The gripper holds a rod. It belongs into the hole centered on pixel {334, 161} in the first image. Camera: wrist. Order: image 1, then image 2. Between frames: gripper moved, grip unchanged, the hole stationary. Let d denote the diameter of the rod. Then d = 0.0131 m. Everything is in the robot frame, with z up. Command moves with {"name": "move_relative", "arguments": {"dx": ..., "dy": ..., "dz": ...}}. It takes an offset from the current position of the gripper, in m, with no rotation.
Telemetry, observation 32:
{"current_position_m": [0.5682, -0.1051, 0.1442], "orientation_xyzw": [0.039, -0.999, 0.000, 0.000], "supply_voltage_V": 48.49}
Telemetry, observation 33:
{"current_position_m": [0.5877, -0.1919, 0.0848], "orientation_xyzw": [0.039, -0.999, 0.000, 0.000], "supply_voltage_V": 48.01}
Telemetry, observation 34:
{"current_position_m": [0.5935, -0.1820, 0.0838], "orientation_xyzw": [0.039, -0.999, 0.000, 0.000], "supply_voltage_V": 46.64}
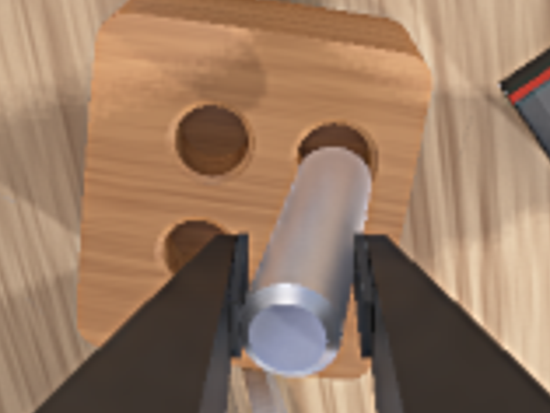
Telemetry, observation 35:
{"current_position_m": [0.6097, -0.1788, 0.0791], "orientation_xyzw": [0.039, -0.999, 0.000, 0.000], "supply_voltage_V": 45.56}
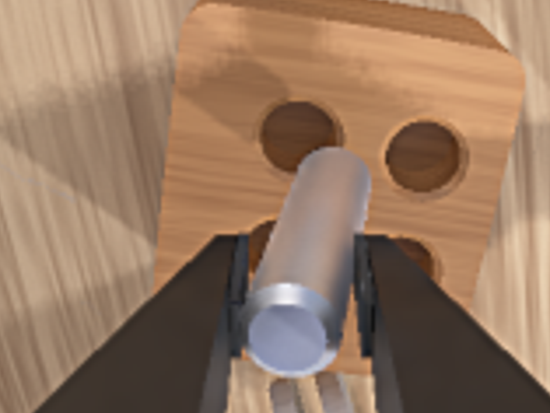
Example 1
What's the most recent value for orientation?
[0.039, -0.999, 0.000, 0.000]

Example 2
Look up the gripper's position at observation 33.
[0.5877, -0.1919, 0.0848]
